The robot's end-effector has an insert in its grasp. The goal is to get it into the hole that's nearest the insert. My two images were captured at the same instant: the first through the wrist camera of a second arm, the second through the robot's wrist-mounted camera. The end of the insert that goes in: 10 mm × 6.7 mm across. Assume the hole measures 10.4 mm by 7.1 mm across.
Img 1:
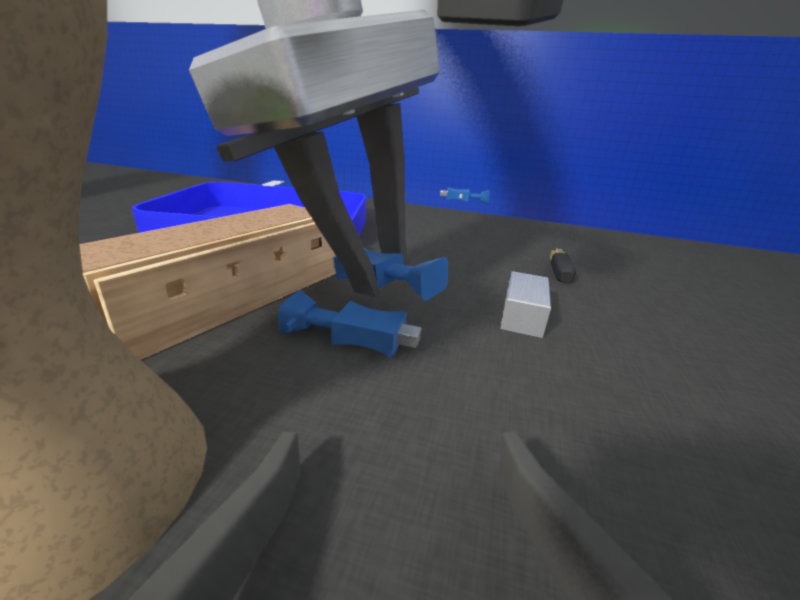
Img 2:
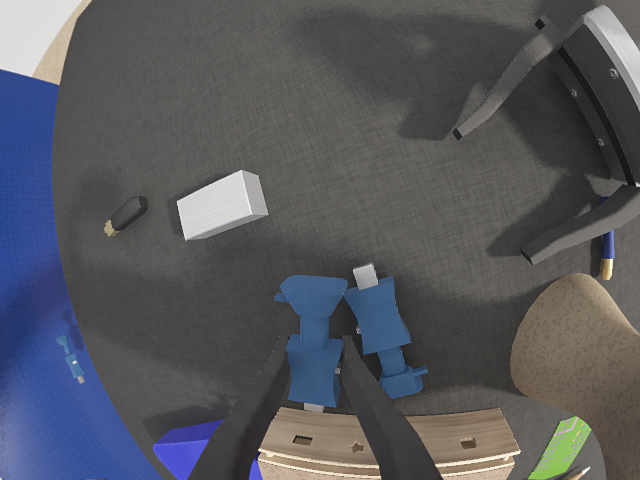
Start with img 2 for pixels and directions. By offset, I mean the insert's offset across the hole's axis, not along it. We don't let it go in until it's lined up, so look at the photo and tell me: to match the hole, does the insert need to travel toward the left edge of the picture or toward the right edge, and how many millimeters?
Toward the left edge, 8.4 mm
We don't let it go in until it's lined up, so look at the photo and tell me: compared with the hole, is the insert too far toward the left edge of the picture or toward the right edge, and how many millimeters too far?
Toward the right edge, 8.4 mm
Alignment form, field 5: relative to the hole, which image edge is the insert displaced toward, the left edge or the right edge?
Right edge
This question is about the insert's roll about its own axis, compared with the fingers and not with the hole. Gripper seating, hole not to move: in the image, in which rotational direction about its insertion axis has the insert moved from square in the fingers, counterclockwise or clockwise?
Clockwise
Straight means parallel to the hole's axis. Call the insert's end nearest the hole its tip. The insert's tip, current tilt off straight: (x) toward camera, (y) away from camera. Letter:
y
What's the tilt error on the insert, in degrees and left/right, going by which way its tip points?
2° left
